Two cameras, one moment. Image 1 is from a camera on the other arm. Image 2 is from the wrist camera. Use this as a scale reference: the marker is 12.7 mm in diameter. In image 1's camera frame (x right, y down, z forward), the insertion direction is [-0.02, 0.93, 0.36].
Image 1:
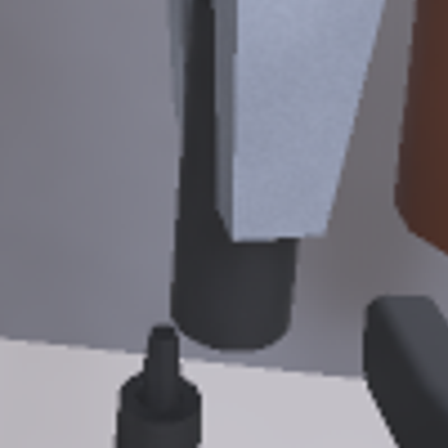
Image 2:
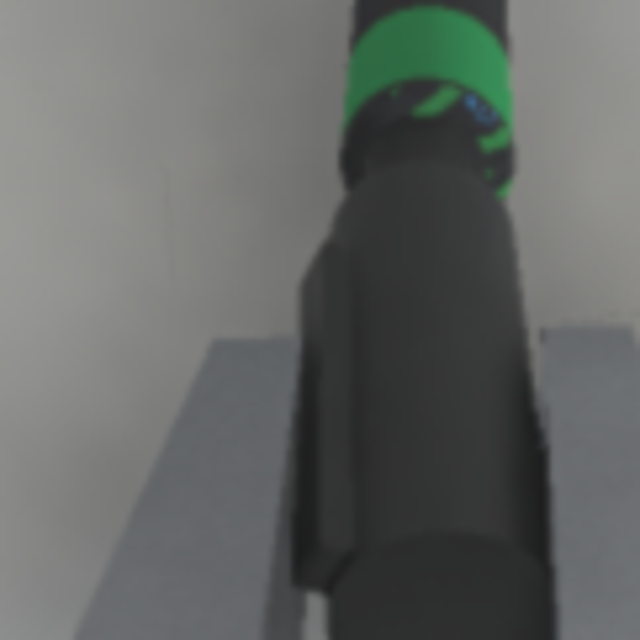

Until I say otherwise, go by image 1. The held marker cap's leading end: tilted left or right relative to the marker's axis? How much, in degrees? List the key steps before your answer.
Leading end at (229, 314)
10 mm back along its center line: (235, 253)
If it were straight, that would be at (234, 251)
The difference has a component of 0.8 px right
At about 7.53 px/mm, that's 0.8 / 7.53 = 0.1 mm
Its tail end leans asin(0.1 / 10) = 1° that way, so its leading end points left
Answer: 1° left
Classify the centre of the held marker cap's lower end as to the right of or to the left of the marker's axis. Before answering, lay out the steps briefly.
Leading end at (229, 314), marker at (163, 332)
Gap along the axis ≈ 2.5 mm
Pushed straight on, it lands at (228, 329)
Its miss has a component of 64.3 px right
Scale that way ≈ 7.37 px/mm
Offset = 64.3 / 7.37 = 8.7 mm
Answer: Right
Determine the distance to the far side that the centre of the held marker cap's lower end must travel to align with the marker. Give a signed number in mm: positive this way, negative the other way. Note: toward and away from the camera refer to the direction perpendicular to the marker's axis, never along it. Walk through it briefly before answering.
Image 1: leading end at (229, 314), marker at (163, 332)
Image 2: leading end at (422, 242), marker at (424, 312)
Let g be the gap along the axis, d the offset away from image 1's camera, and s the offset to the right in image 1
s ≈ 8.7 mm
In image 1 it looks 3.1 mm out along the axis: 0.81 g + 0.58 d - 0.01 s = 3.1
In image 2 it looks -0.3 mm across the axis (right is positive): -0.98 d + 0.19 s = -0.3
Solving: g = 2.5 mm, d = 2.0 mm
Answer: -2.0
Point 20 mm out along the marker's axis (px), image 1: (171, 205)
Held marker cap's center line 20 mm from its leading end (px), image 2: (430, 374)
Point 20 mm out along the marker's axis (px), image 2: (421, 444)
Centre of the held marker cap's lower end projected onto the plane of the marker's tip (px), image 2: (422, 227)
